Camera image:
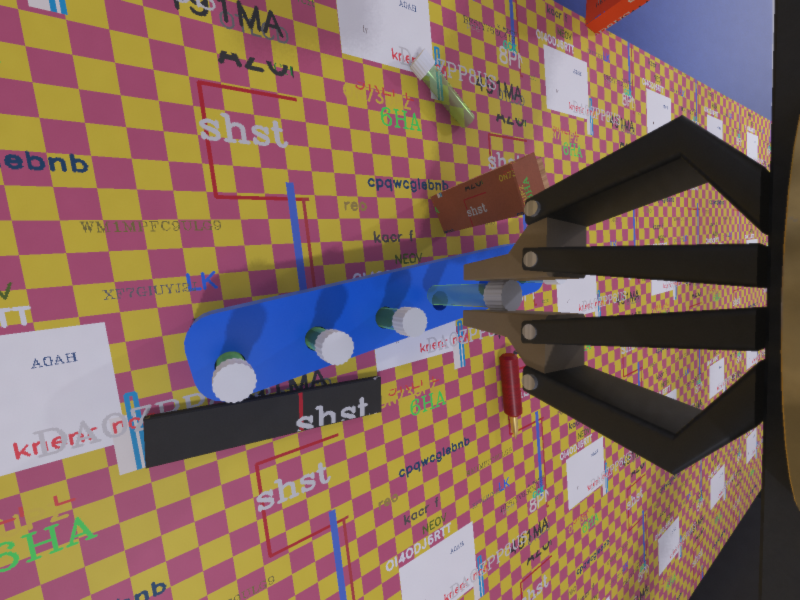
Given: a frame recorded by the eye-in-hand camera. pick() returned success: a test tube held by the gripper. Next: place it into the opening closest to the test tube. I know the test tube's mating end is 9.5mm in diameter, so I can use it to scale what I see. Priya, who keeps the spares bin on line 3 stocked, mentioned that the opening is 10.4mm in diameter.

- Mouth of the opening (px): [440, 300]
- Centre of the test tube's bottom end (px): [434, 294]
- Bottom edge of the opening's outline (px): [439, 310]
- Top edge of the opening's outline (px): [440, 290]
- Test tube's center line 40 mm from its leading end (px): [500, 295]
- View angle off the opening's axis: 38°
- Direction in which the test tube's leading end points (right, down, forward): [-0.54, -0.02, 0.84]
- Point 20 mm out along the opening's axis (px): [466, 302]
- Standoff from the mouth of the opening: 0.0074 m
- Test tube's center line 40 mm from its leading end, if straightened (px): [497, 296]
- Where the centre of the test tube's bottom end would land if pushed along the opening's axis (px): [425, 294]
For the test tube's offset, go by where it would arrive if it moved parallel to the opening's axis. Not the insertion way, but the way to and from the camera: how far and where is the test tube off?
9.4 mm too close to the camera
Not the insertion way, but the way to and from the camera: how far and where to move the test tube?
9.4 mm farther from the camera
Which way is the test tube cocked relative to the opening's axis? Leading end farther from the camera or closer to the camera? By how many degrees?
Closer, 2°
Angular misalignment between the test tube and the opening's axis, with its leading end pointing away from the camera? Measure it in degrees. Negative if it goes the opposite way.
-2
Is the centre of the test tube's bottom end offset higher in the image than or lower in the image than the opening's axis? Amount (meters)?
Higher, 0.0028 m
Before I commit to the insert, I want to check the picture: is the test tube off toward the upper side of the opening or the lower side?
It's off toward the upper side in the picture.
